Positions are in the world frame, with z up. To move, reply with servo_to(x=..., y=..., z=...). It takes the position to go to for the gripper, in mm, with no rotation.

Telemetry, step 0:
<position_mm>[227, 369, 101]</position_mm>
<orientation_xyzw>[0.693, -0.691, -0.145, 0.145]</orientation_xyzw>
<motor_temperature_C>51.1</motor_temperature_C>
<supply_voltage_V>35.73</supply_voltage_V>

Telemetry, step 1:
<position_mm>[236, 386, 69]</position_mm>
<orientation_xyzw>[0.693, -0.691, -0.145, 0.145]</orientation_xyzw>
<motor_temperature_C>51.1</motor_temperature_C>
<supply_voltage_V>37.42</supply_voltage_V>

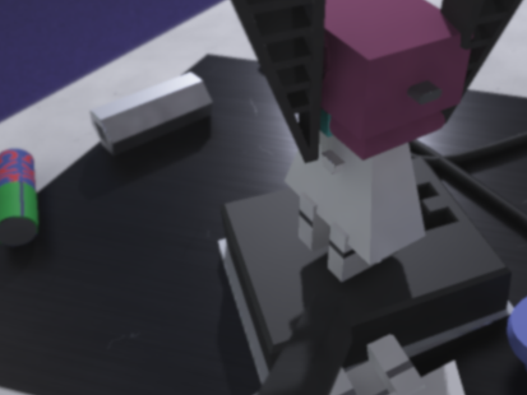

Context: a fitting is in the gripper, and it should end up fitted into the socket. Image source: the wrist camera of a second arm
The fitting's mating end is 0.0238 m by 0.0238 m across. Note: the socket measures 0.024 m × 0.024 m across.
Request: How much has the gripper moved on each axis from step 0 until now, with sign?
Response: [9, 17, -32]
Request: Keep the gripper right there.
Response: servo_to(x=236, y=386, z=69)
